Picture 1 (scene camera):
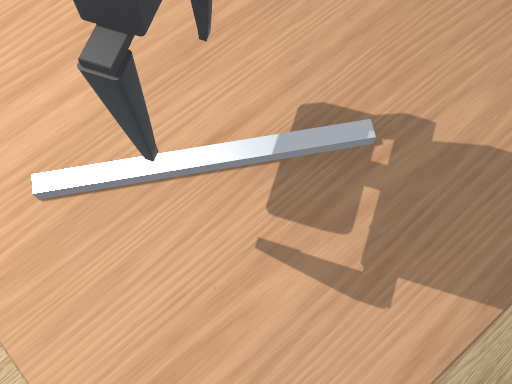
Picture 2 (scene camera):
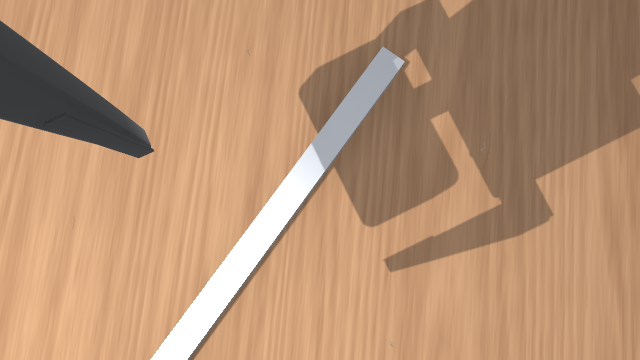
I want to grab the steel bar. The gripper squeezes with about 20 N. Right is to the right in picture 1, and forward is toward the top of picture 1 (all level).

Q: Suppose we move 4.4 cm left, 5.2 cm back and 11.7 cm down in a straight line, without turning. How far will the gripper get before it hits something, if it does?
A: About 12.0 cm
